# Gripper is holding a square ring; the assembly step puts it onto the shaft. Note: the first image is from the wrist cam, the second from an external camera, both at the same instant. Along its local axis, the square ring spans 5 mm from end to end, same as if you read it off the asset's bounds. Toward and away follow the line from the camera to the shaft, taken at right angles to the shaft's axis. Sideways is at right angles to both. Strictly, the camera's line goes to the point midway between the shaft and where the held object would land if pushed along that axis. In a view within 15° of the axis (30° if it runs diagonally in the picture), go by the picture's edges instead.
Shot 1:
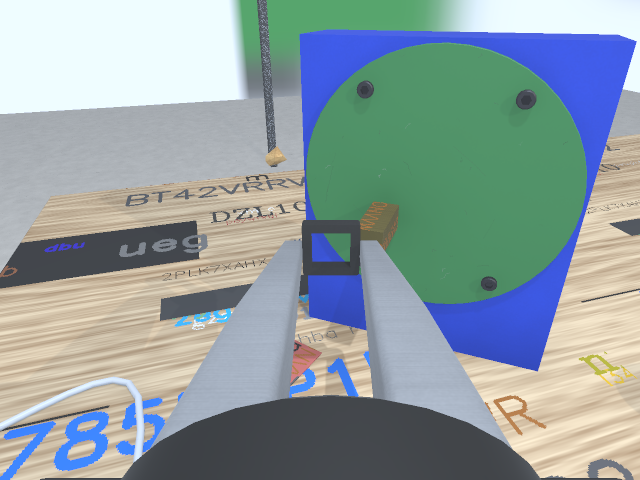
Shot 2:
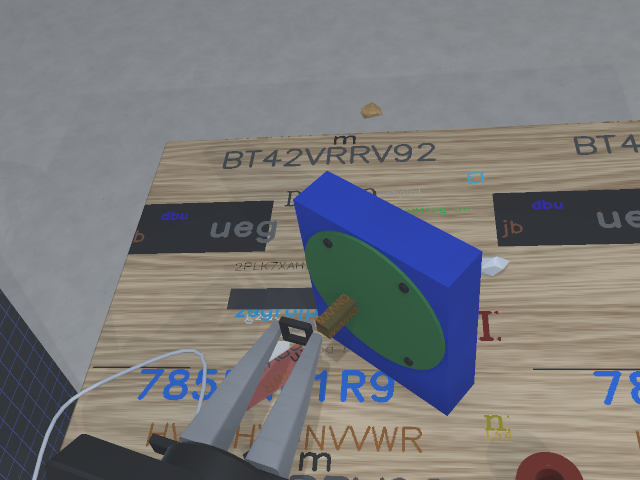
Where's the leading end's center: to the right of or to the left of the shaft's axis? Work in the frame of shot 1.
left
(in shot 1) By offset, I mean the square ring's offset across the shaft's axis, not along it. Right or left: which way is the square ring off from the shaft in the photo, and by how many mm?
Left, 11.4 mm
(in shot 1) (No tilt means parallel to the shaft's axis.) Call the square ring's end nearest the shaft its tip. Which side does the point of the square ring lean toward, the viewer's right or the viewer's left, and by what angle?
The viewer's left, 17°
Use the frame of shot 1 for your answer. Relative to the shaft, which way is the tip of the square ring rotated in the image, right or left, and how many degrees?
Left, 17 degrees
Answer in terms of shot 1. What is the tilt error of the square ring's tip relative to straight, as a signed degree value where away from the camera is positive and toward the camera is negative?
+11°
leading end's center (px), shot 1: (331, 245)
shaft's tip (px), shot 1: (368, 243)
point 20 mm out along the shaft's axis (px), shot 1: (352, 269)
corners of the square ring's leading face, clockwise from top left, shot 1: (302, 219), (360, 219), (358, 269), (303, 269)
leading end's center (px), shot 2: (298, 329)
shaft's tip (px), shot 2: (322, 329)
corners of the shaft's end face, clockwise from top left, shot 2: (315, 320), (328, 329), (330, 339), (317, 330)
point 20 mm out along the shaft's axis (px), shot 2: (301, 350)
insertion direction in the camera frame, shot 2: [0.67, -0.61, 0.43]
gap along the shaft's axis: 10.4 mm
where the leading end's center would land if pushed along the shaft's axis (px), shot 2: (309, 318)
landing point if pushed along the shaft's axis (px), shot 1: (340, 233)
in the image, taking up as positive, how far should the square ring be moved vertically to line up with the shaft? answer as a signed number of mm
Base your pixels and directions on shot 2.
-11.3 mm
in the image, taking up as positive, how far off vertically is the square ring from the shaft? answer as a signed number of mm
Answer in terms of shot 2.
+11.3 mm
